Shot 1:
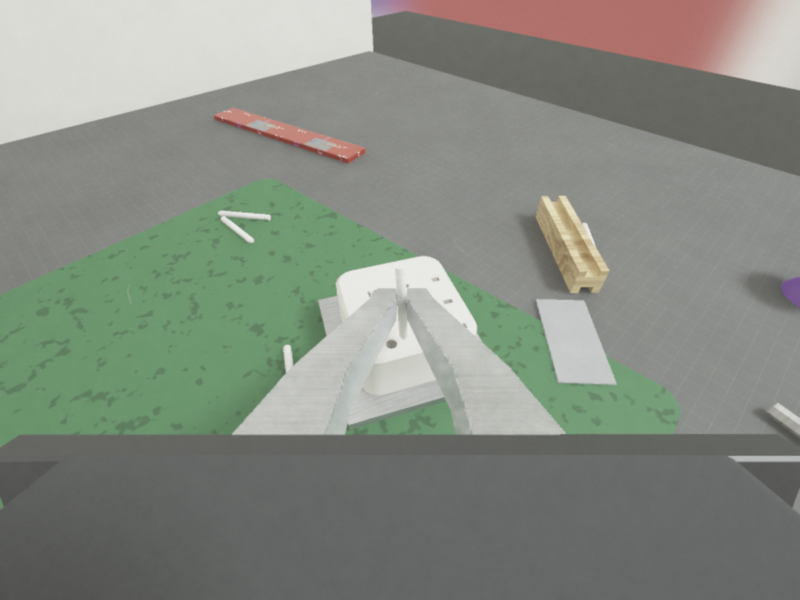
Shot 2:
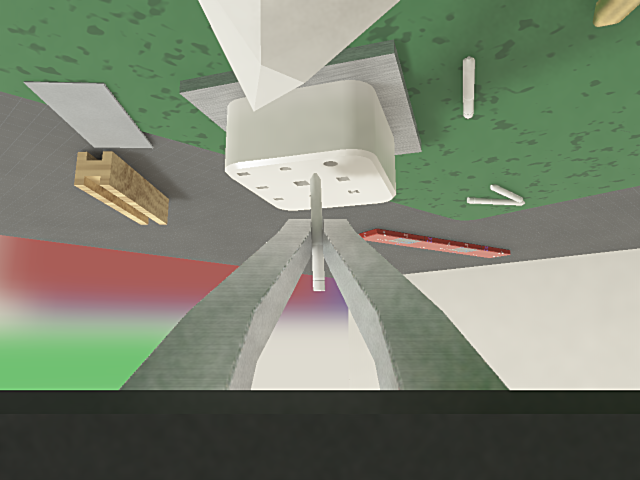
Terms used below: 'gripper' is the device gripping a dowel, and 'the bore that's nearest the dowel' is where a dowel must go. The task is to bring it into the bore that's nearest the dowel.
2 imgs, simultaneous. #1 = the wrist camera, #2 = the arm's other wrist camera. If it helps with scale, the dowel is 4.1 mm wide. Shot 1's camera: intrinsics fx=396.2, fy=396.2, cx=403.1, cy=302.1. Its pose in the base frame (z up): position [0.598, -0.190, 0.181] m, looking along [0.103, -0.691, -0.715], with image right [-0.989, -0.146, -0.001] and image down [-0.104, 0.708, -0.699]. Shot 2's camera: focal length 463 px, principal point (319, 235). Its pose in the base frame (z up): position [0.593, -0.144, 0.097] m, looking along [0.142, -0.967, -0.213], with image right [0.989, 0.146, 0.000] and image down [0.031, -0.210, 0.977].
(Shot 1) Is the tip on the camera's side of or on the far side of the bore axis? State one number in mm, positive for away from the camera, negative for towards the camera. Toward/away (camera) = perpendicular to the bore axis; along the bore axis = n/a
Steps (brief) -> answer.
Shot 1: tip at (403, 338), bore at (391, 344)
Shot 2: tip at (315, 173), bore at (330, 163)
Let g be the gap along the axis, d the offset away from shot 1's camera, and s the offset to the right in shot 1
s ≈ 5.7 mm
In shot 1 it looks 2.2 mm out along the axis: 0.62 g + 0.78 d - 0.02 s = 2.2
In shot 2 it looks 3.4 mm out along the axis: 0.93 g + 0.36 d = 3.4
Solving: g = 3.6 mm, d = 0.1 mm
Answer: 0.1
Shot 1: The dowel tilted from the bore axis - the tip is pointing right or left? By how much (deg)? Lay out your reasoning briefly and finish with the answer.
Tip at (403, 338)
30 mm back along its center line: (401, 291)
If it were straight, that would be at (403, 292)
The difference has a component of 2.4 px left
At about 2.43 px/mm, that's 2.4 / 2.43 = 1.0 mm
Its back end leans asin(1.0 / 30) = 2° that way, so its tip points right
Answer: right, 2°
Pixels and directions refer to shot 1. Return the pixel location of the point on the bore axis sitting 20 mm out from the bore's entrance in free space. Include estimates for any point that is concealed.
(390, 315)
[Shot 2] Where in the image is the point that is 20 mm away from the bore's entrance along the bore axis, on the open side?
(330, 215)
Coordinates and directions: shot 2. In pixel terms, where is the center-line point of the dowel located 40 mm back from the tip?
(318, 281)
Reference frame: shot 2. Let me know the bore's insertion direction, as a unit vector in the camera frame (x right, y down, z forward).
[0.00, -0.98, 0.21]
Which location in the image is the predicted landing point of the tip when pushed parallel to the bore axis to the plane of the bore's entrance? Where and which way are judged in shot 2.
(315, 164)
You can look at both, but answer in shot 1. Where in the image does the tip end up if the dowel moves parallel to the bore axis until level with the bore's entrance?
(403, 343)
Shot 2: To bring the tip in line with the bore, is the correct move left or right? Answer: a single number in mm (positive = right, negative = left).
5.7
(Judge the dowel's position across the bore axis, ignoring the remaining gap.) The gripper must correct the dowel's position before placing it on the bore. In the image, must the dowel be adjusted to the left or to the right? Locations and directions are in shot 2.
To the right
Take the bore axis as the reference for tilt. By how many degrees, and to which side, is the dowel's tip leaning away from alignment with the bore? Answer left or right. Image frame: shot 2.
2 degrees, left
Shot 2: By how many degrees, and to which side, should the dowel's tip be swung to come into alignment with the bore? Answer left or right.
2 degrees, right
